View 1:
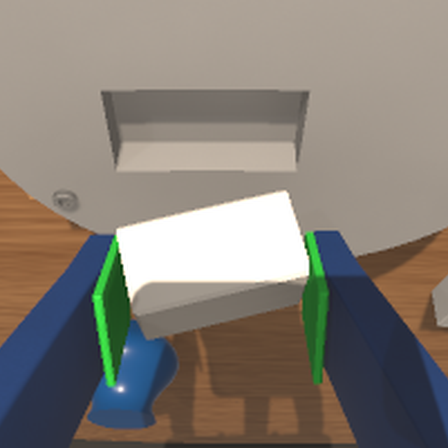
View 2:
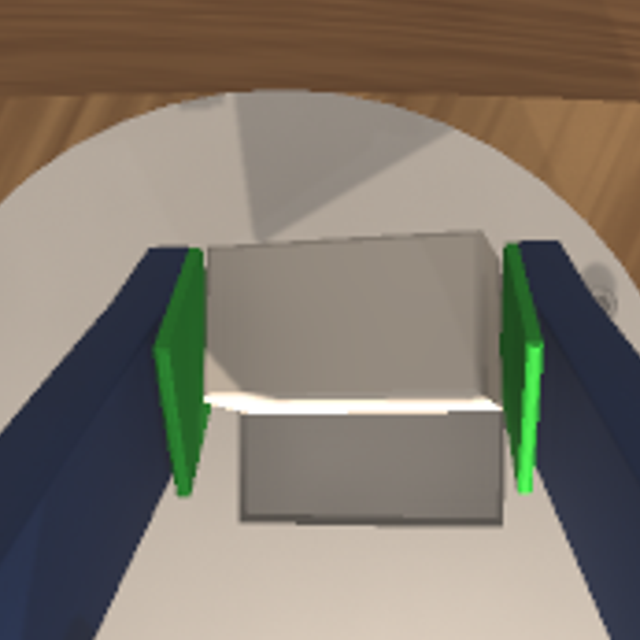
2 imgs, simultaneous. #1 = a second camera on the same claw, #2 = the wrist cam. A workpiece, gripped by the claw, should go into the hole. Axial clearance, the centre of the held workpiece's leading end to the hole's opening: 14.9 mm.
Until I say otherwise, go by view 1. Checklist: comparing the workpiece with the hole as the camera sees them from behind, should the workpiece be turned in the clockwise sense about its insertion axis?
Yes
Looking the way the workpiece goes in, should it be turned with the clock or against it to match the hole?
With it
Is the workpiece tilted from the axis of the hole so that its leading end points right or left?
Left
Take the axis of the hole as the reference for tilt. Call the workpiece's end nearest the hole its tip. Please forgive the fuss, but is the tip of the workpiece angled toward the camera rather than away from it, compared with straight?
Yes
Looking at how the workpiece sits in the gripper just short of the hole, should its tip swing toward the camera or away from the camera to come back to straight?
Its tip should swing 9° away from the camera.
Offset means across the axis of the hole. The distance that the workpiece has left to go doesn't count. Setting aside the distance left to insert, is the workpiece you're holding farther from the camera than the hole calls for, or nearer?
Farther
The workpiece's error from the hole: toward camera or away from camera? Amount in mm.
Away from camera, 17.7 mm.
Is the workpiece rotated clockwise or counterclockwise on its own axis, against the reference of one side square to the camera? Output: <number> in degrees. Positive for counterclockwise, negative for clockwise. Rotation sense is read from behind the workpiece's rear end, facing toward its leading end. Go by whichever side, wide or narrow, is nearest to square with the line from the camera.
-4
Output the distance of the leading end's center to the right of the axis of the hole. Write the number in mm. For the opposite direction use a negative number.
-0.2
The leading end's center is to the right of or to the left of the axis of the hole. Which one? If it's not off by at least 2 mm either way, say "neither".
neither
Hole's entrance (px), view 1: (205, 132)
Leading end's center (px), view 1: (202, 227)
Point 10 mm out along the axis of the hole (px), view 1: (204, 165)
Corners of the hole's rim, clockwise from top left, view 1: (100, 91), (309, 91), (297, 171), (116, 171)
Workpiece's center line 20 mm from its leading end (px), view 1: (222, 303)
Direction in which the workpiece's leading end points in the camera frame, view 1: [-0.25, -0.92, 0.31]
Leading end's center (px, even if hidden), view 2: (376, 341)
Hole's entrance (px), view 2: (371, 444)
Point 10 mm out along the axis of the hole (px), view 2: (370, 451)
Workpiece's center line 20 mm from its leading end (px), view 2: (339, 318)
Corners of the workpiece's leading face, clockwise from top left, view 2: (262, 282), (497, 270), (498, 405), (259, 409)
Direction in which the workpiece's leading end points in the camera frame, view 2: [0.22, 0.16, 0.96]
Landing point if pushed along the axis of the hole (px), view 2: (377, 340)
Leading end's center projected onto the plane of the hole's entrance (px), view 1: (203, 179)
